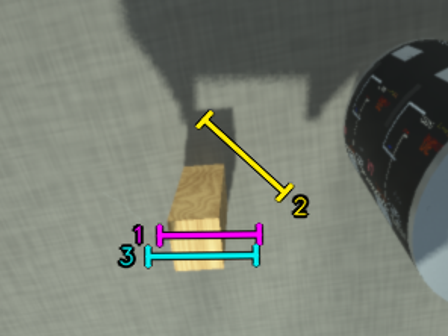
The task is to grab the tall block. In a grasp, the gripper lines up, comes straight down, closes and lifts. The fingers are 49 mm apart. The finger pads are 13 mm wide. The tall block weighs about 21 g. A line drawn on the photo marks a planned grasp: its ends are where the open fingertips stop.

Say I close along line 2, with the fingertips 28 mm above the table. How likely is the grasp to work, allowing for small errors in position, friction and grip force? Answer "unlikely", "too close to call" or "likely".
unlikely
